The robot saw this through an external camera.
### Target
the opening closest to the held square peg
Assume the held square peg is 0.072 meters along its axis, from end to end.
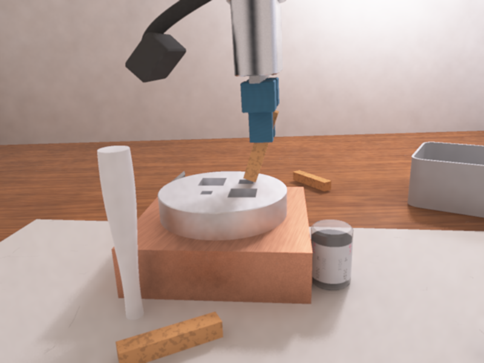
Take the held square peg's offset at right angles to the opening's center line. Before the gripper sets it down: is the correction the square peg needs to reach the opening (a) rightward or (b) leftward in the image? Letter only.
b

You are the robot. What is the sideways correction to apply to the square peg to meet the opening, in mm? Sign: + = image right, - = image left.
-4 mm

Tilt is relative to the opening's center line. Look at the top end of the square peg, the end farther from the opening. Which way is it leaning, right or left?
Right
